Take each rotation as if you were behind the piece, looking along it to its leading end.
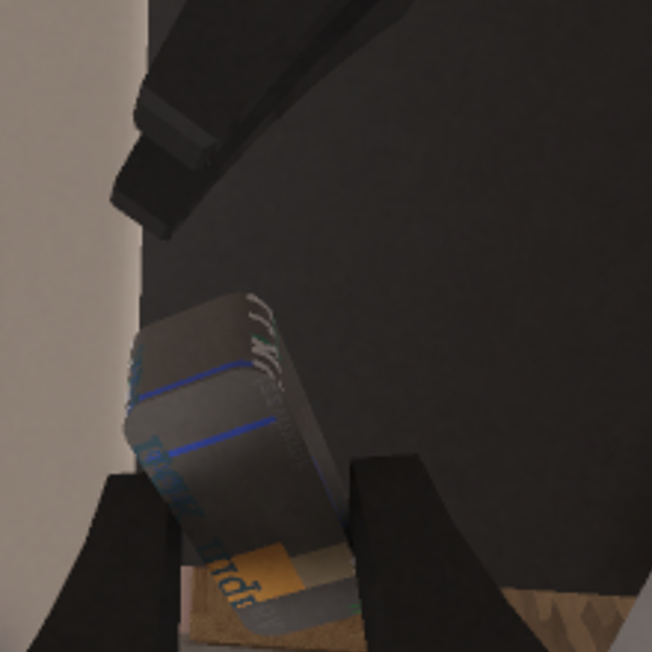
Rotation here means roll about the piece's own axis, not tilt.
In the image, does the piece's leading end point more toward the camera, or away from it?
Away
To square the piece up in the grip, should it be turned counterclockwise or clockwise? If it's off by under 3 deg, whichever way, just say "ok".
Clockwise
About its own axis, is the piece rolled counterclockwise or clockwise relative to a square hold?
Counterclockwise
